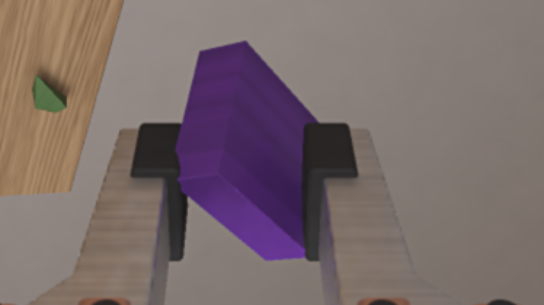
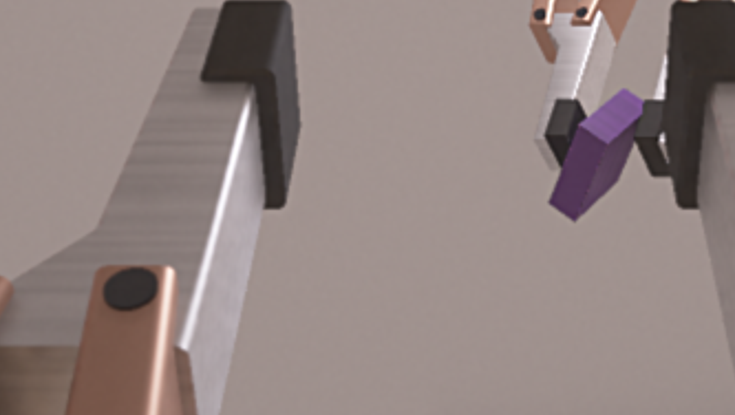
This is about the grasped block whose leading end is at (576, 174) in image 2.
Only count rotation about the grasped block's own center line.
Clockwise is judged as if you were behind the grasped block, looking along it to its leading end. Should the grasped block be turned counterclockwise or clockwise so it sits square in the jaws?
clockwise

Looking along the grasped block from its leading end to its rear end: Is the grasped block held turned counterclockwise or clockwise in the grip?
clockwise
